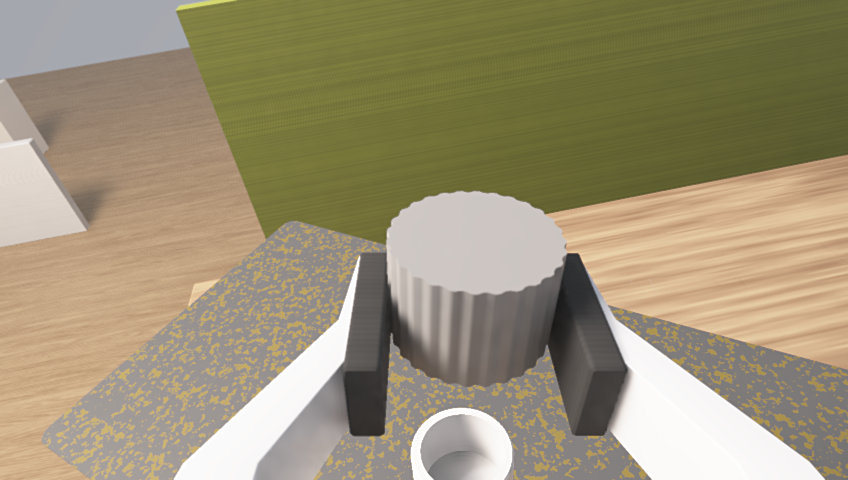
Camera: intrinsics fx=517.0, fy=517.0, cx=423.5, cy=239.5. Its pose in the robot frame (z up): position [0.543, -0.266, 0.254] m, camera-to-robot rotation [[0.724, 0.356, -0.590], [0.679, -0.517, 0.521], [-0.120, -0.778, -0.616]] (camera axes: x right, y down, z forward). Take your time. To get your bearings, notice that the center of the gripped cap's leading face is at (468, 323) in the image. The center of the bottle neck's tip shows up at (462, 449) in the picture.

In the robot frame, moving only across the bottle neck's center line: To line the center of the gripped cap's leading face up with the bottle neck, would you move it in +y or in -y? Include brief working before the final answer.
Move right ≈ -2.4 mm, along [0.76, 0.65, -0.06]
Move away from the camera ≈ 0.4 mm, along [-0.66, 0.75, -0.06]
y: -2.4 × 0.65 + 0.4 × 0.75 = -1.3 mm
Final answer: -y
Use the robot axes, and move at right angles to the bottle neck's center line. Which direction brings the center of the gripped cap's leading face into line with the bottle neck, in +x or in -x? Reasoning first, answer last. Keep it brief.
Move right ≈ -2.4 mm, along [0.76, 0.65, -0.06]
Move away from the camera ≈ 0.4 mm, along [-0.66, 0.75, -0.06]
x: -2.4 × 0.76 + 0.4 × -0.66 = -2.1 mm
Final answer: -x
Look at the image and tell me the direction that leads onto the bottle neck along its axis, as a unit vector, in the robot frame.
[0.00, -0.08, -1.00]
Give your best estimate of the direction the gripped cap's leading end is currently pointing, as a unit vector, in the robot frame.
[-0.06, -0.13, -0.99]
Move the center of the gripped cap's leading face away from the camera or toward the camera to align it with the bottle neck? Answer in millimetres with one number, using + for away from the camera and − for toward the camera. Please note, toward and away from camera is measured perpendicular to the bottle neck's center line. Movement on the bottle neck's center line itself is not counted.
0.4
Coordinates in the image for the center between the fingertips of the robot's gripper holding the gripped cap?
(467, 285)
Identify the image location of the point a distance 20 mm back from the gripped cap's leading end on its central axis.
(474, 253)
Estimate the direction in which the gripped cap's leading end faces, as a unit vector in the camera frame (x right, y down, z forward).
[-0.01, 0.82, 0.58]
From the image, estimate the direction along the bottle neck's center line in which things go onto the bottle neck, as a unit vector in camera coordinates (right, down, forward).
[0.06, 0.82, 0.57]
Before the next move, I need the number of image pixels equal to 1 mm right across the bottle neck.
3.5
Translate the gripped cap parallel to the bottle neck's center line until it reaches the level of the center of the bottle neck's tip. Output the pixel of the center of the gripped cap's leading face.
(470, 451)
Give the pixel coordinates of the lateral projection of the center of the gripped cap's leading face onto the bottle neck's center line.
(457, 322)
